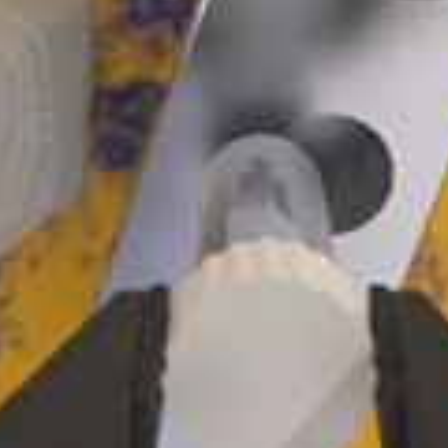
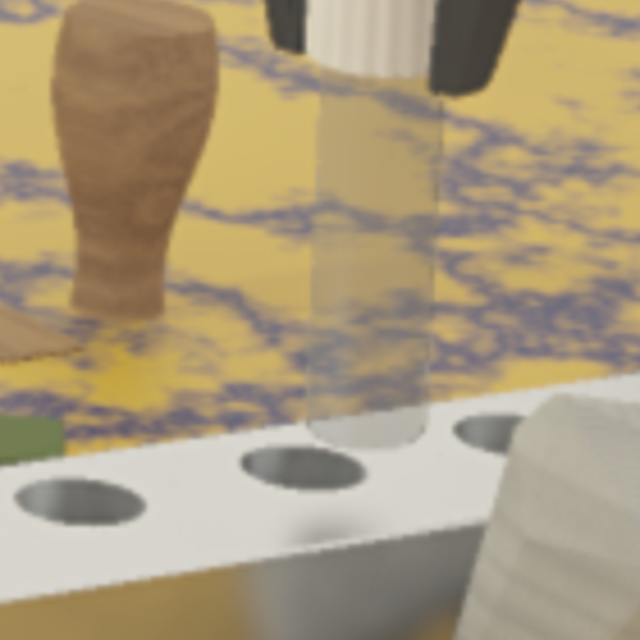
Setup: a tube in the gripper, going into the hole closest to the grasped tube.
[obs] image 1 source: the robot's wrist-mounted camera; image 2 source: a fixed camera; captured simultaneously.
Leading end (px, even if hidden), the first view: (261, 192)
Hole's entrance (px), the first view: (330, 174)
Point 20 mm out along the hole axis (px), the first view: (336, 231)
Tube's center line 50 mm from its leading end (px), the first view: (268, 343)
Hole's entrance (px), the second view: (303, 467)
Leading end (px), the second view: (365, 430)
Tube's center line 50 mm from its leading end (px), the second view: (385, 34)
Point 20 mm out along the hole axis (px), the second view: (318, 313)
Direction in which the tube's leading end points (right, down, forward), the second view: [-0.01, 0.92, 0.39]
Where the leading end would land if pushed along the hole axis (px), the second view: (359, 487)
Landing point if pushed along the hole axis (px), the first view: (261, 172)
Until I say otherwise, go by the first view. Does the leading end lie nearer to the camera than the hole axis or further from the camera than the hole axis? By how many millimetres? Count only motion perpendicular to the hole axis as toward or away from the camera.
Nearer, 0.7 mm
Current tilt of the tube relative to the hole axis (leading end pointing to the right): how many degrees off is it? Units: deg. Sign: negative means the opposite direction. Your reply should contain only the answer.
-1.1
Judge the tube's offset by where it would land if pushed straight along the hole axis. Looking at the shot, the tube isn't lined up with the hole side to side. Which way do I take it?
Right
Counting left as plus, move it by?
-8.5 mm
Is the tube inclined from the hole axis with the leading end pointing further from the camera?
Yes
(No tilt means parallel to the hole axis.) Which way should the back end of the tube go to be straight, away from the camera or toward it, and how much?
Away from the camera, 3.3 degrees.
